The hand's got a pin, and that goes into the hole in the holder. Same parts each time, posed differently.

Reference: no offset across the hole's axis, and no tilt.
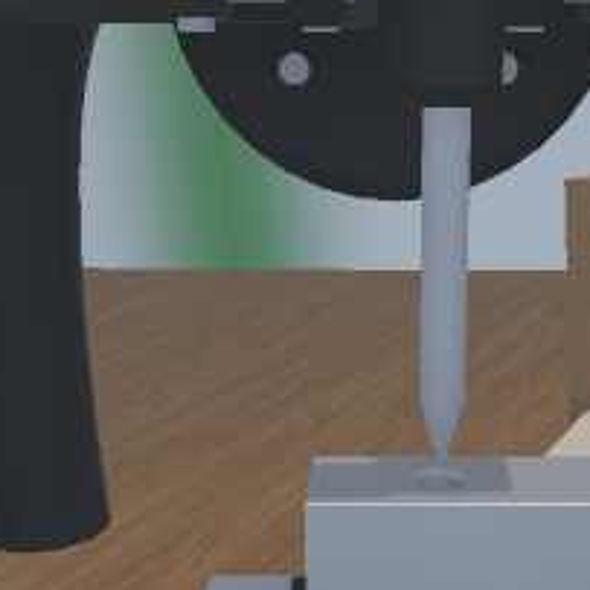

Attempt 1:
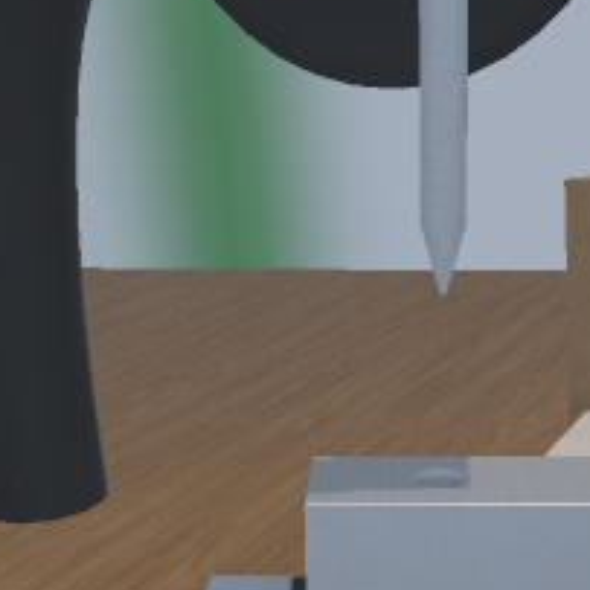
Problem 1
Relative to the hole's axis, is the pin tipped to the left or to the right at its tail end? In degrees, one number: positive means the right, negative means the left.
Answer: -1
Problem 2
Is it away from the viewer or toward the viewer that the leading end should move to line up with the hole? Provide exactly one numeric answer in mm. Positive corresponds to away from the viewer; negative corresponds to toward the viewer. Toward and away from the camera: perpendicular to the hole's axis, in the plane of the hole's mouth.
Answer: -1.9
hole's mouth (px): (440, 478)
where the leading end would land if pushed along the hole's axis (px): (440, 472)

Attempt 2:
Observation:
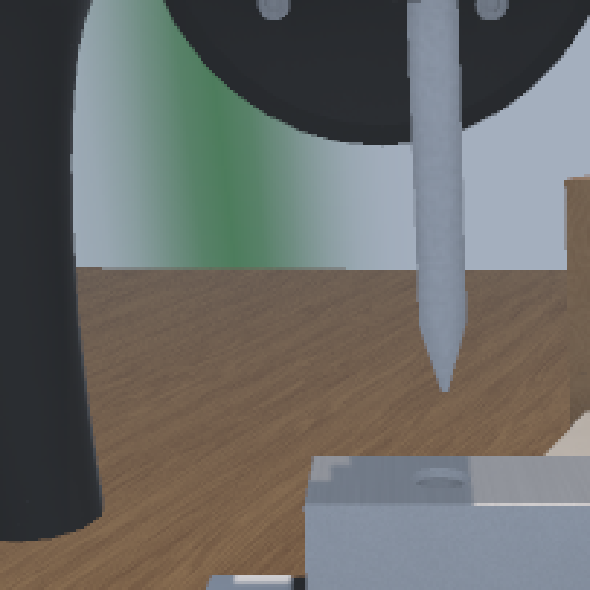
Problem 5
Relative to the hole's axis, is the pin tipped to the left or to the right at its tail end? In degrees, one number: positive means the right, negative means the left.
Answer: -3
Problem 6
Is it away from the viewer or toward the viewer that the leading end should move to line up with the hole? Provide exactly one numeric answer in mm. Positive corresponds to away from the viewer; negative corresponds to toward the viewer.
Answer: 5.9
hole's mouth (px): (440, 478)
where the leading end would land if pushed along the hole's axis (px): (443, 496)

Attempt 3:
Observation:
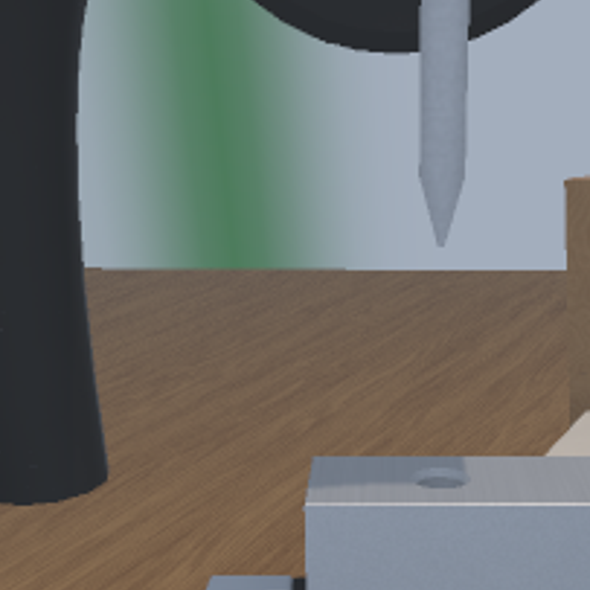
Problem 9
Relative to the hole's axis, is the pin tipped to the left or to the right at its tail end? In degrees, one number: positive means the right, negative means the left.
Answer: 0
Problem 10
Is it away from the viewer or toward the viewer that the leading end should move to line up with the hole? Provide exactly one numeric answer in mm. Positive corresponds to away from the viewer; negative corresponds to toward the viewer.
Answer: -3.8
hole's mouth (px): (440, 478)
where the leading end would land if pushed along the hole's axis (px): (437, 466)

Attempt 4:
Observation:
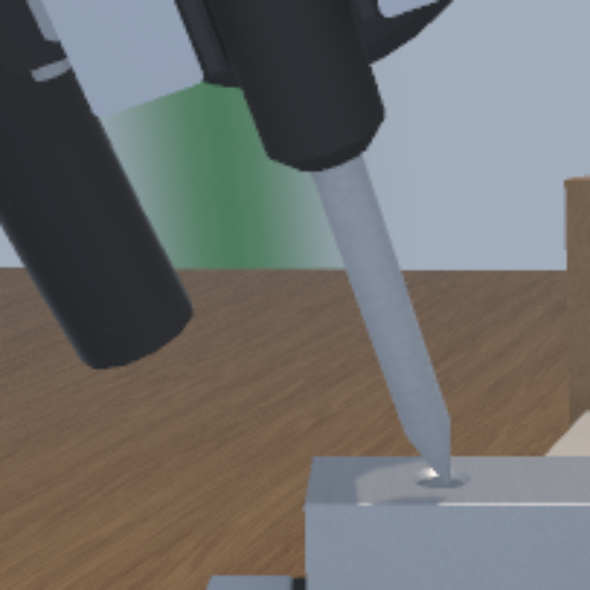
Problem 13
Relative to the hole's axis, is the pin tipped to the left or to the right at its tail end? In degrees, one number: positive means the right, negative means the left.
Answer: -16
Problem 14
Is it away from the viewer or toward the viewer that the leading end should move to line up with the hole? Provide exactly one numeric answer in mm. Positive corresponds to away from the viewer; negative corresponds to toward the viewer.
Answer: 6.3
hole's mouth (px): (440, 478)
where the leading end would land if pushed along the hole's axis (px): (446, 498)

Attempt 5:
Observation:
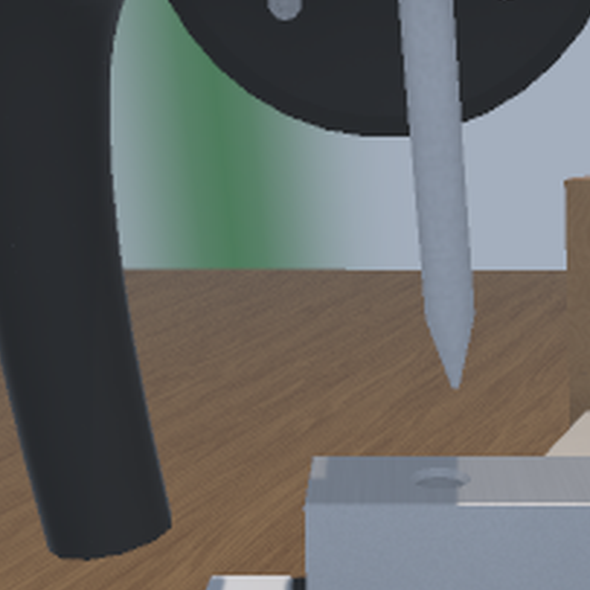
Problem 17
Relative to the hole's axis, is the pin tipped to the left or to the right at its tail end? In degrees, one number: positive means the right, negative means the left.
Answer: -5
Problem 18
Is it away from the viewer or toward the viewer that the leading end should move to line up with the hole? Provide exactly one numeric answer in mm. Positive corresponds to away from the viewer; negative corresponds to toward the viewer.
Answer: 9.4
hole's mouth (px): (440, 478)
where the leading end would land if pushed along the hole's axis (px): (453, 508)

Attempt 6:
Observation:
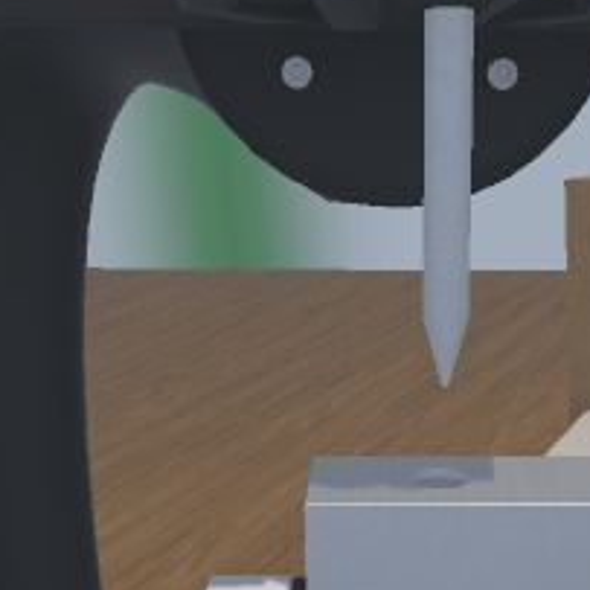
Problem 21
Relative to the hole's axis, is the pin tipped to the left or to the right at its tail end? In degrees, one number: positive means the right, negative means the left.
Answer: 0
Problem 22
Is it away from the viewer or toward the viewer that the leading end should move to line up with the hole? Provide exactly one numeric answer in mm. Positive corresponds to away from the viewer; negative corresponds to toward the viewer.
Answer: 1.9
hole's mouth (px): (440, 478)
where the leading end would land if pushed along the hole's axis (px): (443, 483)

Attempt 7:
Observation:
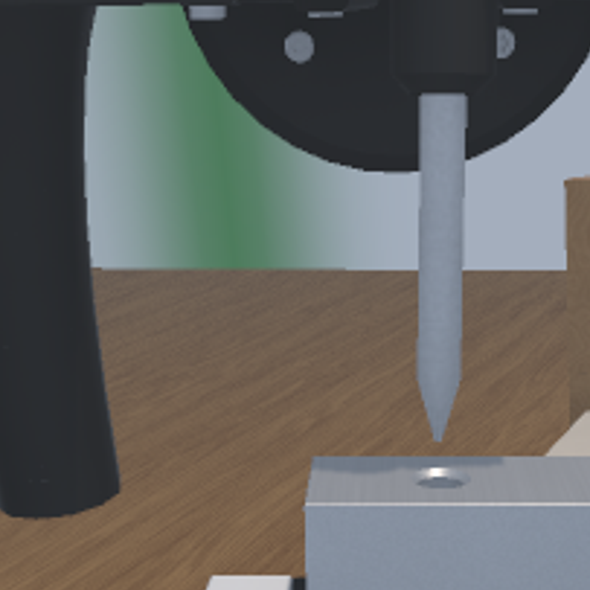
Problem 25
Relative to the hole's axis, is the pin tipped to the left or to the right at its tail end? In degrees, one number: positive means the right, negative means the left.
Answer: 0
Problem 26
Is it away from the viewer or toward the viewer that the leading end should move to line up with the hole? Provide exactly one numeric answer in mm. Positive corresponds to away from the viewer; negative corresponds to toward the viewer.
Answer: -4.9
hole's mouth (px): (440, 478)
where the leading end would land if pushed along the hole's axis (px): (437, 463)
